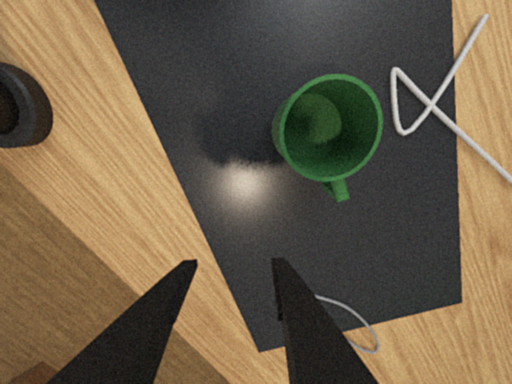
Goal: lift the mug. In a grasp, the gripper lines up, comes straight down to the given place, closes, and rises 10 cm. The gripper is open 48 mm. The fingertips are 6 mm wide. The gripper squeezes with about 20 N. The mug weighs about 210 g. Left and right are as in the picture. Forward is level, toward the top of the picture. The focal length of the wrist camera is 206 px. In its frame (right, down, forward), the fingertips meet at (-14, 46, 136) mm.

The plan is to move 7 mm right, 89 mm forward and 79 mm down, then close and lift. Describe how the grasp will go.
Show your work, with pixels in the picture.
Open fingertips: (219, 121) and (273, 120)
Their height above the table: 60 mm
Way in: a finger hits the mug at (280, 122).
Answer: A finger hits the mug on the way in.

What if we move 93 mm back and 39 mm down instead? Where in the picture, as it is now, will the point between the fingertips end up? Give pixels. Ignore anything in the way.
(241, 317)

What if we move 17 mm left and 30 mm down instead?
(216, 238)

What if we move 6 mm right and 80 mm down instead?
(247, 212)

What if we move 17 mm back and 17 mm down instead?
(237, 266)
